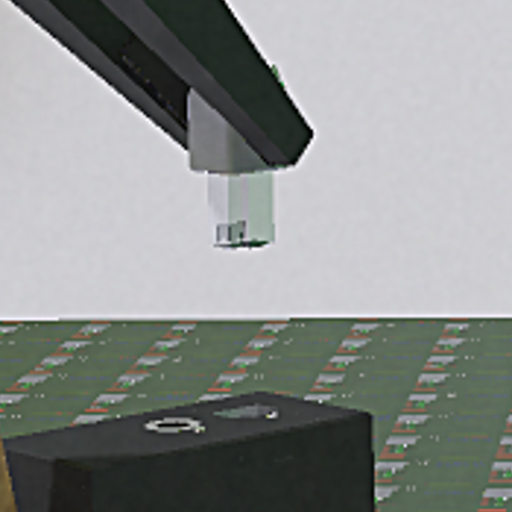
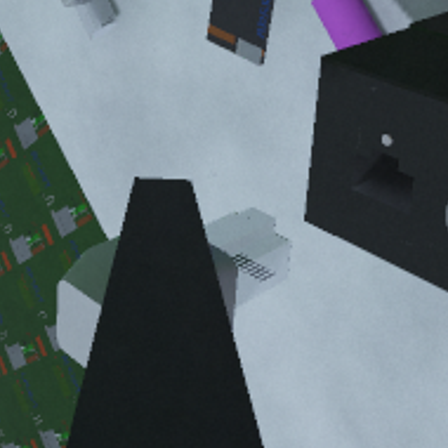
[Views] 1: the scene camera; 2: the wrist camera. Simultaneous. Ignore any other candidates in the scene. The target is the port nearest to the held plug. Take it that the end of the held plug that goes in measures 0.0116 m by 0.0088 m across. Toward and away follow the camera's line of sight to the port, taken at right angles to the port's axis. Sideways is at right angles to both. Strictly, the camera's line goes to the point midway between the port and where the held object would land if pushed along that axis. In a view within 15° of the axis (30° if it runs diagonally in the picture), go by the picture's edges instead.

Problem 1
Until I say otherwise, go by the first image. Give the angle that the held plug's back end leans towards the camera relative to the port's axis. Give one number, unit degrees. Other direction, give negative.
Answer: 0.0
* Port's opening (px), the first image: (246, 411)
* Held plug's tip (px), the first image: (241, 244)
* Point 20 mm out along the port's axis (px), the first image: (243, 312)
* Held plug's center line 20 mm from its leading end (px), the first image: (239, 144)
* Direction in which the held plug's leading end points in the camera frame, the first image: [0.03, 1.00, 0.08]
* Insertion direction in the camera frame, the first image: [0.03, 1.00, 0.07]
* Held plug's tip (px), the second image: (261, 243)
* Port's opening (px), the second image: (381, 183)
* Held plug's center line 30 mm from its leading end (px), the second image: (118, 316)
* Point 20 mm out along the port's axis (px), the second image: (315, 217)
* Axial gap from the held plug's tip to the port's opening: 33.6 mm
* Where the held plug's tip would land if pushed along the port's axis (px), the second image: (380, 182)
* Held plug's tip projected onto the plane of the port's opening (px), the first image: (247, 411)
